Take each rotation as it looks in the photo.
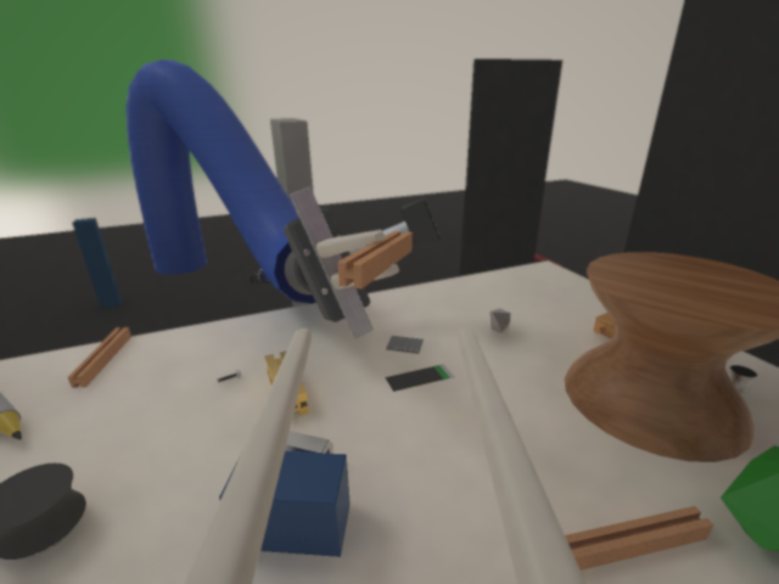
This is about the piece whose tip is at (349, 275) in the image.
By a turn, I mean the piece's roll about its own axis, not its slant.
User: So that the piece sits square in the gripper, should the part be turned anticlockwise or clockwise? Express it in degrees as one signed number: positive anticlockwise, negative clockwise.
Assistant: 26

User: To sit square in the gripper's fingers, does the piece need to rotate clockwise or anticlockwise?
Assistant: anticlockwise

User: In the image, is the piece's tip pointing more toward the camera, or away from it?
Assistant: toward
